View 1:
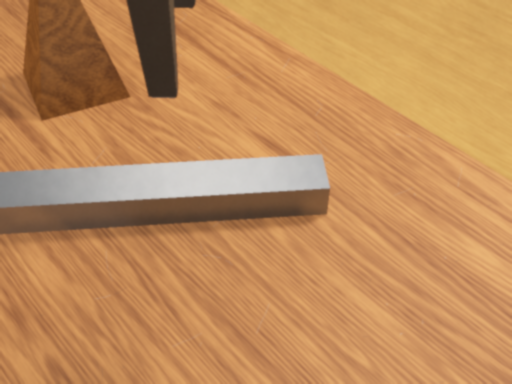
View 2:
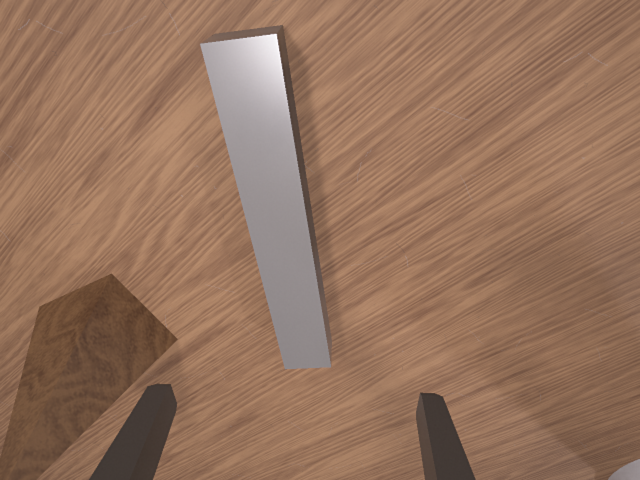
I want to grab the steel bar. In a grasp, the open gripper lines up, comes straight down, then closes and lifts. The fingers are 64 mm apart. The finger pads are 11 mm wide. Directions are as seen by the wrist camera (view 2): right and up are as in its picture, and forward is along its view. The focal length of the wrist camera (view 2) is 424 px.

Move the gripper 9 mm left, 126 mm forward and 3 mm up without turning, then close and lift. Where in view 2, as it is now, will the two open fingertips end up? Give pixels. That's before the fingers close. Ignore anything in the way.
(235, 307) and (349, 310)

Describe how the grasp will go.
It swings in the fingers, since they grip too far from its center of mass.
